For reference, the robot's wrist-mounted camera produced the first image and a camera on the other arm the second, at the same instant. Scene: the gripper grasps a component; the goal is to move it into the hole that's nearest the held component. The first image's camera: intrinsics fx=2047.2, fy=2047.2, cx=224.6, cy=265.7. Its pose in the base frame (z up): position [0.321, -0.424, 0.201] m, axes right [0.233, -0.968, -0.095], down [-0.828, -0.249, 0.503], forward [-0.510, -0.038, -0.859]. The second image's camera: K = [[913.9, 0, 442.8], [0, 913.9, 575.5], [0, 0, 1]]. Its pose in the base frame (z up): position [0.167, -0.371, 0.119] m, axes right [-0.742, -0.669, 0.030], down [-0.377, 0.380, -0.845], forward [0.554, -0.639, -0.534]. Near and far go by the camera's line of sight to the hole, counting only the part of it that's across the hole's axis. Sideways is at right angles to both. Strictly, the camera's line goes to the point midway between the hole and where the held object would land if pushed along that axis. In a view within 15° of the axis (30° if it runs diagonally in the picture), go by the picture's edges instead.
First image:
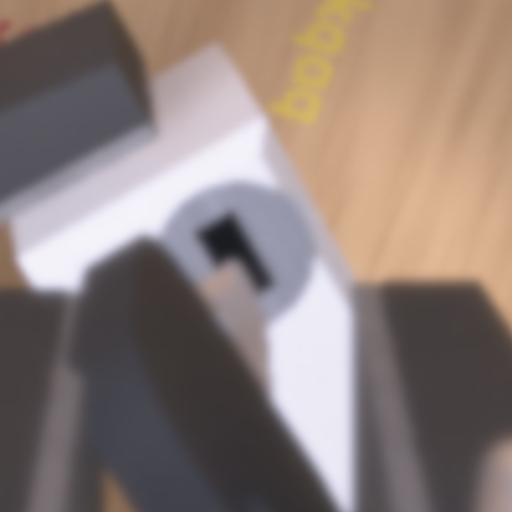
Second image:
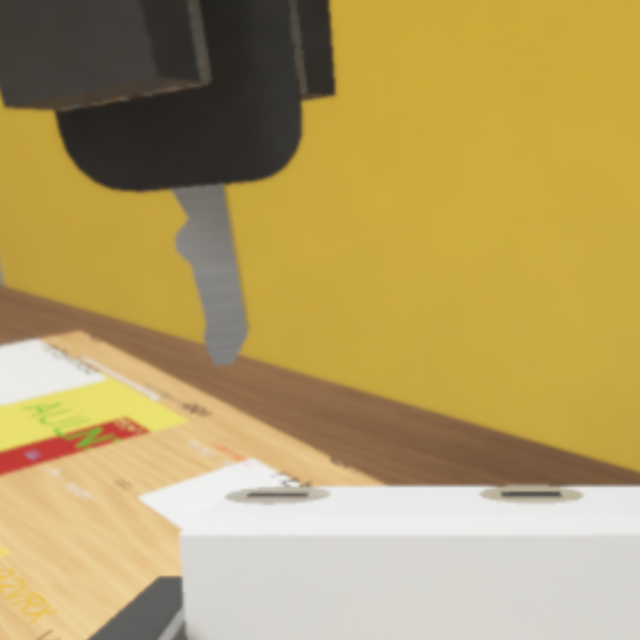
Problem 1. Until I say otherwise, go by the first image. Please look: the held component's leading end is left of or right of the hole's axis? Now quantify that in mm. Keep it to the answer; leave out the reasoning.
left, 1.3 mm
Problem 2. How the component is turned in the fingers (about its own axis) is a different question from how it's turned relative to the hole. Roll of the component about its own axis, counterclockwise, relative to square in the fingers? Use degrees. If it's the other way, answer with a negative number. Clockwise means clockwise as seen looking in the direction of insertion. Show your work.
Across its tip, its midline runs from x=208, y=290 to x=242, y=270
Square in the fingers, that would run from x=205, y=281 to x=245, y=280
So it's rolled about 31° counterclockwise
Final answer: 31
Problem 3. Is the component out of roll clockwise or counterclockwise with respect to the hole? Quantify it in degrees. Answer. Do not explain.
counterclockwise, 3°
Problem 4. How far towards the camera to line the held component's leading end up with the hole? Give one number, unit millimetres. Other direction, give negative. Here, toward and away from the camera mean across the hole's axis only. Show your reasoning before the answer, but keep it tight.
The first image: tip at x=225, y=280, hole at x=235, y=258
The second image: tip at x=225, y=362, hole at x=278, y=495
Let g be the gap along the axis, d the offset away from the first image's camera, and s the offset to the right in the first image
s ≈ -1.3 mm
In the first image it looks 1.1 mm out along the axis: 0.38 g + 0.93 d + 0.01 s = 1.1
In the second image it looks 14.9 mm out along the axis: 0.99 g - 0.05 d + 0.16 s = 14.9
Solving: g = 15.0 mm, d = -4.9 mm
Final answer: -4.9
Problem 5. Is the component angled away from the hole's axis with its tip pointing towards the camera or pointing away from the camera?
away
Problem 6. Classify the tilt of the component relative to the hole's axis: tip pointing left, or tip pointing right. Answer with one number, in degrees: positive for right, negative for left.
7
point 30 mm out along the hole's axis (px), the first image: x=313, y=426
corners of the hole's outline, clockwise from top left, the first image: x=192, y=231, x=233, y=208, x=277, y=284, x=237, y=307
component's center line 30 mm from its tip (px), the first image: x=230, y=473
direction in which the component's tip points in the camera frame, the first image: [-0.01, -0.33, 0.94]
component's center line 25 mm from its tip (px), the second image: x=182, y=114
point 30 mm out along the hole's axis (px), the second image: x=264, y=221
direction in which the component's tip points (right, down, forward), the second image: [0.09, 0.92, 0.37]
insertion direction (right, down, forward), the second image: [0.00, 0.97, 0.26]
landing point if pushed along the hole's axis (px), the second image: x=233, y=496
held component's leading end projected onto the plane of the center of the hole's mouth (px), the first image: x=193, y=208
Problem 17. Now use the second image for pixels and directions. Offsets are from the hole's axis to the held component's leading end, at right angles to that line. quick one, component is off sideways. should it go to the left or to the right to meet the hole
to the right
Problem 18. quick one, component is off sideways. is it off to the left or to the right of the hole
to the left
